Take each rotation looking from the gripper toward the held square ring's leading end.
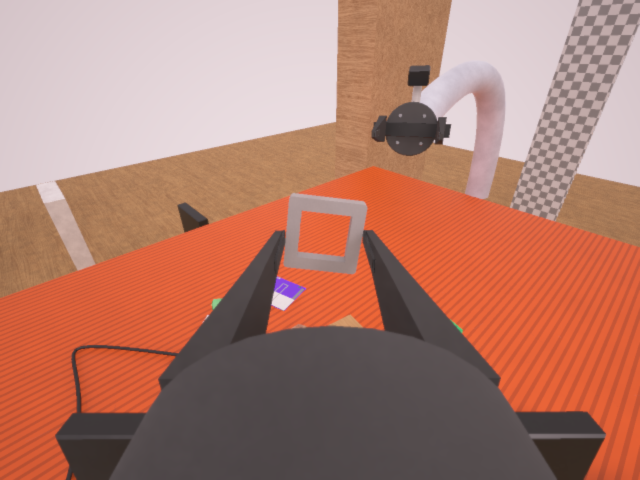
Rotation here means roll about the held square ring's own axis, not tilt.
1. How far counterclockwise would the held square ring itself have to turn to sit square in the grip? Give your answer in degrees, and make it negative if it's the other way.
+7
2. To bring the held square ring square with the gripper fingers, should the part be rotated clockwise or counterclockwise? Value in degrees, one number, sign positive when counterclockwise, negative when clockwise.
+7
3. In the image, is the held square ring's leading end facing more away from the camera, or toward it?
Away
